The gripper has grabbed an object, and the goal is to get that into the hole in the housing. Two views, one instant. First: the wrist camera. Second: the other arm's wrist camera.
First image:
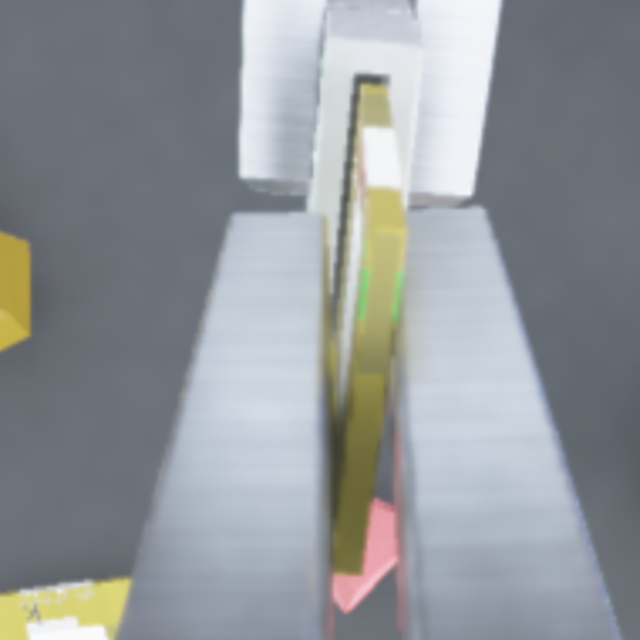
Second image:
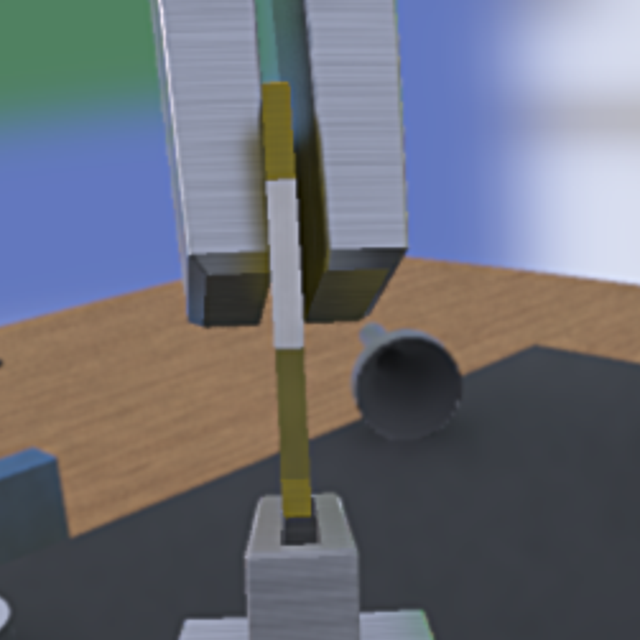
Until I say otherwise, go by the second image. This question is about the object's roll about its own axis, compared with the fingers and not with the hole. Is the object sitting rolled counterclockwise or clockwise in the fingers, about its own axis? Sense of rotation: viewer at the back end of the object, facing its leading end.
clockwise
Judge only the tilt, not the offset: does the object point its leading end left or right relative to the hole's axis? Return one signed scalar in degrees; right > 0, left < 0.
0.0
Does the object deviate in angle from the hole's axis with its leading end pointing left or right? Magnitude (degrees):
0.0°
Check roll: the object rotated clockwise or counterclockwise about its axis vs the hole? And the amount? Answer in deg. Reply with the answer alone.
0.0°
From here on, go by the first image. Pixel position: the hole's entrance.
(357, 218)
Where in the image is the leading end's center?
(359, 226)
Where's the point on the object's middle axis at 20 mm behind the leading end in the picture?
(363, 330)
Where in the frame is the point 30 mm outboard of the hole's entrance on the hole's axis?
(361, 386)
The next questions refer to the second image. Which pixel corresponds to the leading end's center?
(296, 495)
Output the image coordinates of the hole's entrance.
(299, 518)
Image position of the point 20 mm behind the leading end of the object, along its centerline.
(285, 258)
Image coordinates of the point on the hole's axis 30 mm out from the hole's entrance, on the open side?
(282, 164)
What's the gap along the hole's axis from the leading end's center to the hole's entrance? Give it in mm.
2 mm
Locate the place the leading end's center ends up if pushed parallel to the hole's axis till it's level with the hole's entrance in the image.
(297, 518)
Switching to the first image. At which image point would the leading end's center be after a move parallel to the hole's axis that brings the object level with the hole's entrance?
(359, 217)
